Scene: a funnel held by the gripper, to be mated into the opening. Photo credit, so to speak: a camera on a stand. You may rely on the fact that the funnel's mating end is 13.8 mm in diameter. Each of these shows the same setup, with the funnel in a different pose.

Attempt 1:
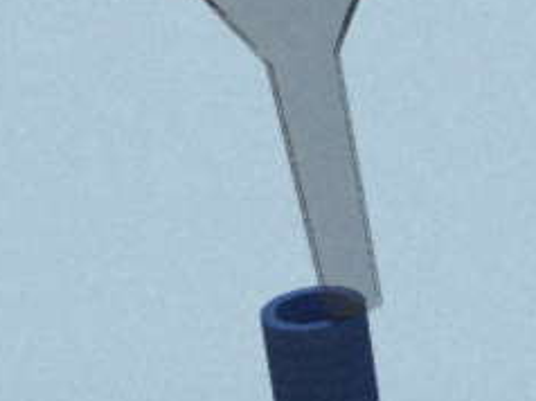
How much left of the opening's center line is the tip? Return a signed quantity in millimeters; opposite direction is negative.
-7.8
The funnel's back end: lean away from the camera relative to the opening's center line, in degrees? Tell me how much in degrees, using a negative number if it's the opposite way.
9
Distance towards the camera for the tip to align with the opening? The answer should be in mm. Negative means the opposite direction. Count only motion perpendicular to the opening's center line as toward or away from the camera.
-5.4
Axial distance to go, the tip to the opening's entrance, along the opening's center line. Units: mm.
1.0 mm

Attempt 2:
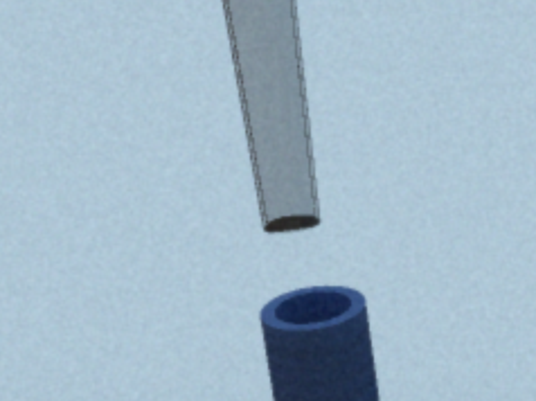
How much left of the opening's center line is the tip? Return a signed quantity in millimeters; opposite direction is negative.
1.6
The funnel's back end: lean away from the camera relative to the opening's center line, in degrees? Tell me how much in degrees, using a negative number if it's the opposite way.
7
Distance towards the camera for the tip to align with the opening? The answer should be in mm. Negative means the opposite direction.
4.2
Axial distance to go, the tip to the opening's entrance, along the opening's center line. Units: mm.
15.9 mm

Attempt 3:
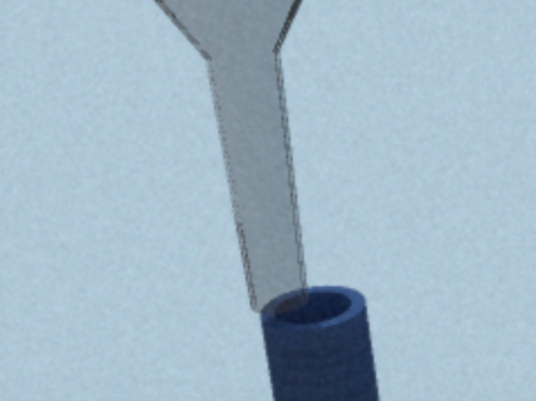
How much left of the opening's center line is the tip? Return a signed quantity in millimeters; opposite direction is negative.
6.1
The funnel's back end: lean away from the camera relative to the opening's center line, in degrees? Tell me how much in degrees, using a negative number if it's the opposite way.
7
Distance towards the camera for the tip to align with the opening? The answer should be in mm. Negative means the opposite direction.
-0.7
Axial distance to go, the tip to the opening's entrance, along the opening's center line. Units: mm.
1.9 mm

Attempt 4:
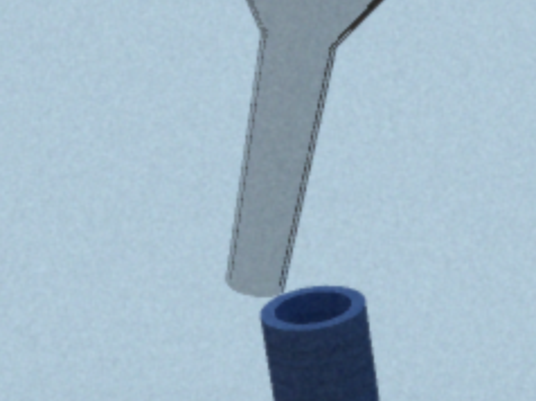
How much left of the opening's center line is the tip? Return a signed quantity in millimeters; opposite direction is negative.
10.1
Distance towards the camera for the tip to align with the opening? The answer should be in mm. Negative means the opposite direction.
-6.7
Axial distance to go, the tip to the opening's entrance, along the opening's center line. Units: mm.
9.4 mm

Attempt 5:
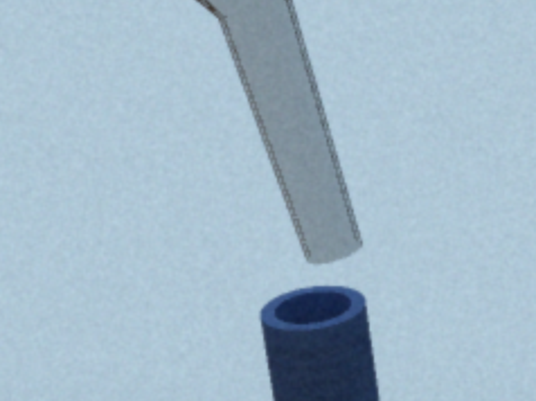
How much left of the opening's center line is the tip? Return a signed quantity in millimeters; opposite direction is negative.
-5.6
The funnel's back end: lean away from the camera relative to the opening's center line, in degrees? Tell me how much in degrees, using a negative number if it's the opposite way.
5
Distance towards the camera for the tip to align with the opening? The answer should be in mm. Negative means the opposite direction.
-4.7
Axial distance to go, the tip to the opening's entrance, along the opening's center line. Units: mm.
12.8 mm

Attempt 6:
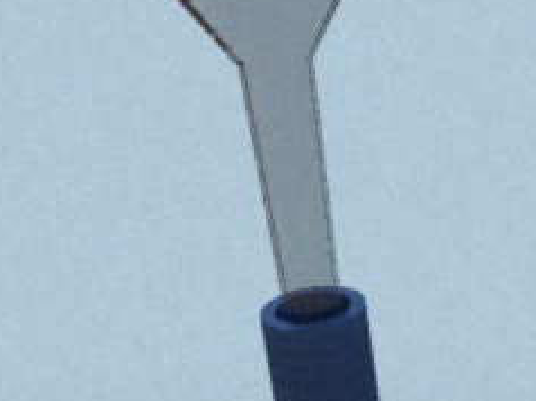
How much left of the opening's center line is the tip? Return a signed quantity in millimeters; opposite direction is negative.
0.0
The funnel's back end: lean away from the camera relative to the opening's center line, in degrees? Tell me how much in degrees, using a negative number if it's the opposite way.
0
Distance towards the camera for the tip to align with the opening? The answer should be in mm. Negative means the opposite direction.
0.0
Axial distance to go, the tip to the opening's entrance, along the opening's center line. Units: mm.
1.2 mm

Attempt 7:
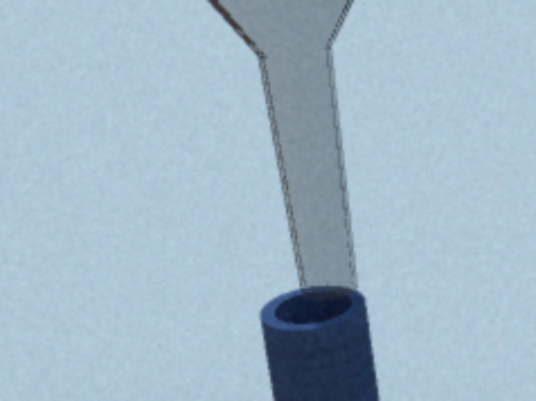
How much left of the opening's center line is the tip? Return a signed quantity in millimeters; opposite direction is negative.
-3.7
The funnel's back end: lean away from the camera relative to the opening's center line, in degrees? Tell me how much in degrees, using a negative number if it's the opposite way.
0
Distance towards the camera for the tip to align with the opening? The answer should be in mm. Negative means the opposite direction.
4.7
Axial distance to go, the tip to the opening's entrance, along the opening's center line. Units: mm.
1.2 mm

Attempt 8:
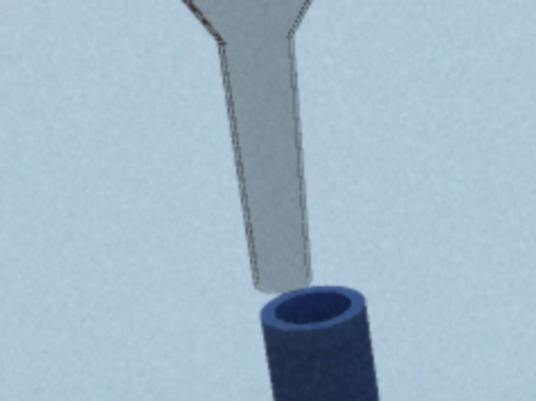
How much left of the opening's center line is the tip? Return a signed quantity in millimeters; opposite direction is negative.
4.9
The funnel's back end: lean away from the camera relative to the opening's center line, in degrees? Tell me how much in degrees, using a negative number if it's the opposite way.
-2
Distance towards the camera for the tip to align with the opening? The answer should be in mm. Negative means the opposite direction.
-2.5
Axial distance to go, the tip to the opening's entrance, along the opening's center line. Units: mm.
7.4 mm
